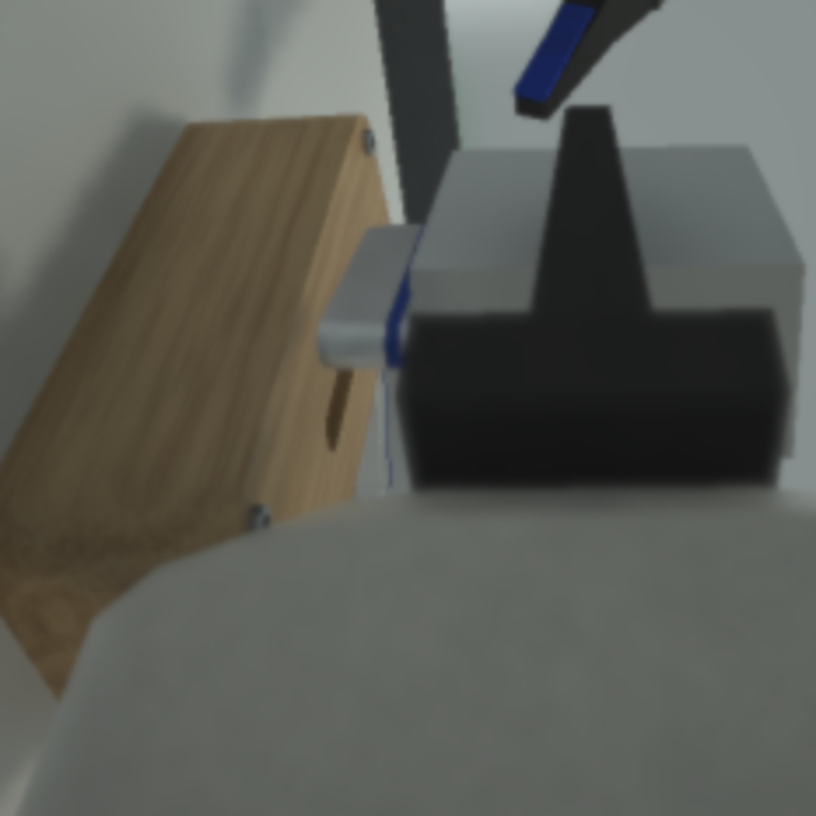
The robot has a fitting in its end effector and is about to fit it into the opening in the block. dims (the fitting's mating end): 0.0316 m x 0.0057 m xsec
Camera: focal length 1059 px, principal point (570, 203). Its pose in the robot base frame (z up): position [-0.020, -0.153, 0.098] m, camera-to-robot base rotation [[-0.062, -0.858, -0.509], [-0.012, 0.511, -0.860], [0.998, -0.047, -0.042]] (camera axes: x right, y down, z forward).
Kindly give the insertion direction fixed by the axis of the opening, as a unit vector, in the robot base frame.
[0.00, 0.00, -1.00]

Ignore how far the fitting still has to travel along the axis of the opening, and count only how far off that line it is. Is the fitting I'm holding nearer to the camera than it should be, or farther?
It's nearer than it should be.

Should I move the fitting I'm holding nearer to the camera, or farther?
I should move it farther.

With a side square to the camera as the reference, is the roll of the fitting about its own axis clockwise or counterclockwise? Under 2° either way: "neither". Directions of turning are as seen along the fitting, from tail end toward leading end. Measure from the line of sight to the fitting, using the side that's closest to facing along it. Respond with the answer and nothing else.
counterclockwise

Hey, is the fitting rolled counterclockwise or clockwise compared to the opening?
clockwise

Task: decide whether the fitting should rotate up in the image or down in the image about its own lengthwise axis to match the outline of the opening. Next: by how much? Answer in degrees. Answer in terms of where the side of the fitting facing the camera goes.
down, 16°

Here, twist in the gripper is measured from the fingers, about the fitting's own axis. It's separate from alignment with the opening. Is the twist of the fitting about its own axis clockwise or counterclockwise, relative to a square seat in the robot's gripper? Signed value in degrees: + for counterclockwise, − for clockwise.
-16

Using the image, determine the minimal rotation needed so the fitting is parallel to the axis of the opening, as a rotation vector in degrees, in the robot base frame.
[0, 2, 0]

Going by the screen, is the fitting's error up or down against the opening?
The error is up on the screen.

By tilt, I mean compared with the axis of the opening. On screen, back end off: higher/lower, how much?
Lower, 2°
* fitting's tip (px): (347, 290)
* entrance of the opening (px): (349, 357)
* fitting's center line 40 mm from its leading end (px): (689, 285)
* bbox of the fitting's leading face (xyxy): [315, 223, 373, 373]
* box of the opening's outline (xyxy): [323, 268, 370, 460]
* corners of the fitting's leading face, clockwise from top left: (369, 223), (373, 261), (321, 373), (315, 328)
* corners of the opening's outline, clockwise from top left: (363, 268), (370, 300), (333, 460), (323, 427)
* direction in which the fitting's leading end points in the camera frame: [-1.00, 0.02, 0.02]
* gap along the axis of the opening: 7.8 mm
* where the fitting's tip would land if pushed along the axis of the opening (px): (282, 293)
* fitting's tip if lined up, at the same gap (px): (402, 355)
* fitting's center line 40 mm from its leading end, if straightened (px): (689, 275)
